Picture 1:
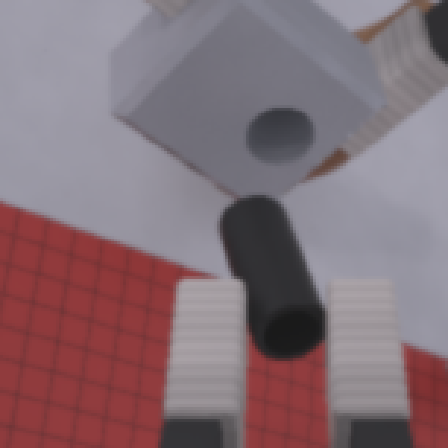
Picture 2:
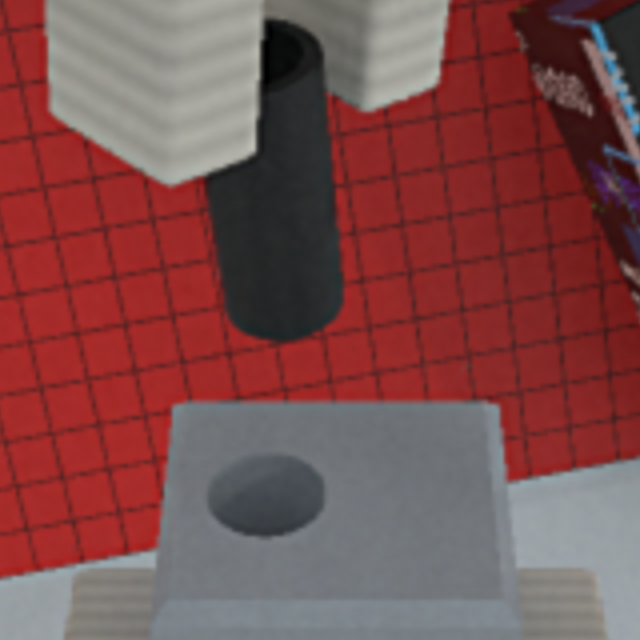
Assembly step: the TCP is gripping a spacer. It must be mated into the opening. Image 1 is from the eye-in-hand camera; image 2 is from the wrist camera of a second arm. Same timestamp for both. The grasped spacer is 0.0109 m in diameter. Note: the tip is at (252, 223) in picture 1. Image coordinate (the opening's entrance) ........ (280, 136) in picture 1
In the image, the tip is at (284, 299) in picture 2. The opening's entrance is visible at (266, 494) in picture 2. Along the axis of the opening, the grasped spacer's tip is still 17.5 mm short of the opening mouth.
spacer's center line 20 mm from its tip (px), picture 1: (283, 309)
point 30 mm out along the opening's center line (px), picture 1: (304, 255)
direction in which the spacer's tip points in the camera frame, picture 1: [-0.24, -0.62, 0.75]
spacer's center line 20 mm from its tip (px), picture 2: (259, 110)
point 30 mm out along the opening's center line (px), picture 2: (254, 225)
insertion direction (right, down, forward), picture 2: [0.00, 0.69, 0.73]
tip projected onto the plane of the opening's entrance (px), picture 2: (288, 444)
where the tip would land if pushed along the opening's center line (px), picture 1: (242, 157)

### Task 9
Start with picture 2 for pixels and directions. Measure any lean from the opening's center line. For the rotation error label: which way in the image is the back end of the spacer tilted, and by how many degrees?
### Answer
Left, 4°

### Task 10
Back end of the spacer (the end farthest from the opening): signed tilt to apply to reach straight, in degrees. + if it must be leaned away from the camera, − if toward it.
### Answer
5°

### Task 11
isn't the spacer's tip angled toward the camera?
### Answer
no

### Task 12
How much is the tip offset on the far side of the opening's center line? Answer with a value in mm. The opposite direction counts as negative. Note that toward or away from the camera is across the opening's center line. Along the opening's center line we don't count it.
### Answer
7

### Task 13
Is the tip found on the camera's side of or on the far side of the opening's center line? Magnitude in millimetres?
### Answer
far side, 7 mm
